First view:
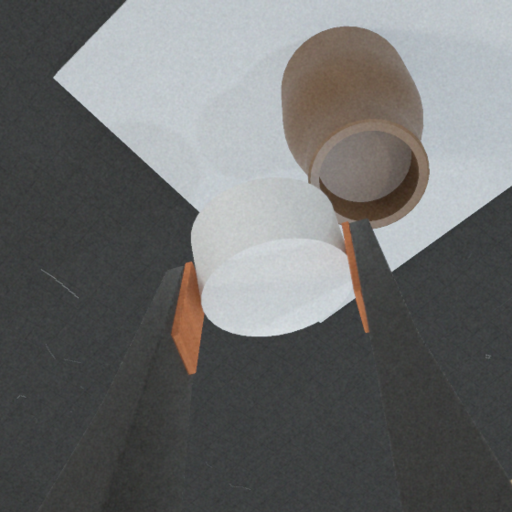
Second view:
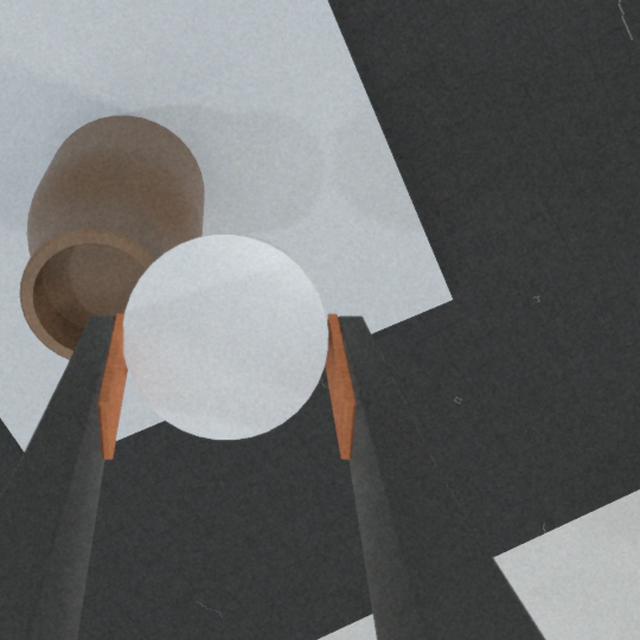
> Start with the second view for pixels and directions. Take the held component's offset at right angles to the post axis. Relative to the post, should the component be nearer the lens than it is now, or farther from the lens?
Farther

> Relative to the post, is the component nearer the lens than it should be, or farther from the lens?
Nearer

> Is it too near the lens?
Yes

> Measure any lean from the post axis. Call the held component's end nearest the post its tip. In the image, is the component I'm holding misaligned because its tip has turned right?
Yes

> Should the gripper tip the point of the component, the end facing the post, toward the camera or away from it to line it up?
Toward the camera

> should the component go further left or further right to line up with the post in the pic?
further left

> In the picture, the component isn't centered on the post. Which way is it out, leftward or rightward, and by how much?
Rightward, 30.3 mm

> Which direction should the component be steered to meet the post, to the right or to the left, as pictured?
It should be steered to the left.
